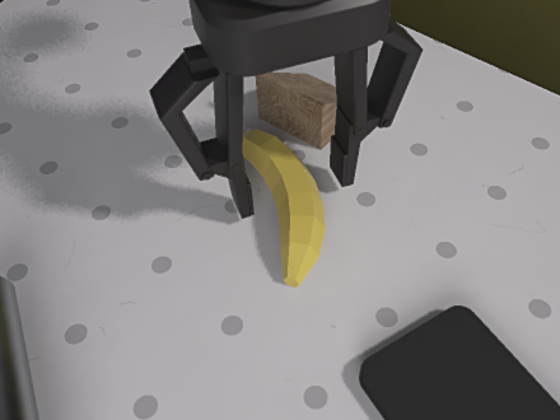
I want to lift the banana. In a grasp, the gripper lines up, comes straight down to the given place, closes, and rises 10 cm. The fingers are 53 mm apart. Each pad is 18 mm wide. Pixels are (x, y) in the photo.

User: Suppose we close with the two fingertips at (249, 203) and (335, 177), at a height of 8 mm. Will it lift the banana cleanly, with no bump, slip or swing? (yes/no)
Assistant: yes
